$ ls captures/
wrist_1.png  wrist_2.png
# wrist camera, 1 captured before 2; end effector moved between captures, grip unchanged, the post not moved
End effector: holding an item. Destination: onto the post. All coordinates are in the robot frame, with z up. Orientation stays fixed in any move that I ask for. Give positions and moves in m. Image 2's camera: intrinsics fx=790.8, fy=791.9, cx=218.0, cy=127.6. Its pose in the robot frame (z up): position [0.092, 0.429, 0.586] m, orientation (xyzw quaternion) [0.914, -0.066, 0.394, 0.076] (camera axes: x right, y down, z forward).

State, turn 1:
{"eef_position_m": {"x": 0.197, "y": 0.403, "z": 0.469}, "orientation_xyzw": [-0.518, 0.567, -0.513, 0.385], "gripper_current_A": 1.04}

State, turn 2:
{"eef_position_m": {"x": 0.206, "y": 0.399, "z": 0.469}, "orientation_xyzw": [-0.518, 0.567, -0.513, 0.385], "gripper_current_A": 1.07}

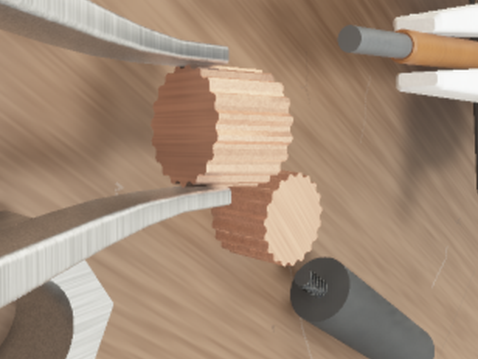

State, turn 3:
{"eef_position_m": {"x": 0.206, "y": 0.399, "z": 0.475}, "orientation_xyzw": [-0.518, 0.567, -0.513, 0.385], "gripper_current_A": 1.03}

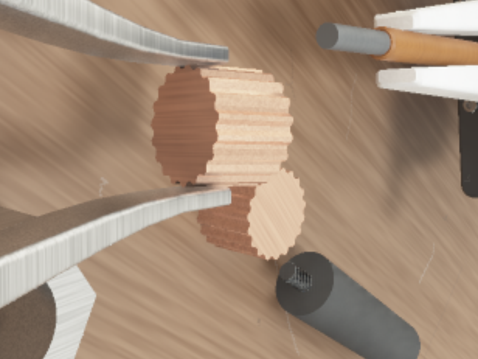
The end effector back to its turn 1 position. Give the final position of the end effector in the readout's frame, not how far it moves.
{"x": 0.197, "y": 0.403, "z": 0.469}

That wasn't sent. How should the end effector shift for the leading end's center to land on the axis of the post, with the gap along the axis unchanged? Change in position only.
{"x": 0.004, "y": 0.020, "z": 0.012}
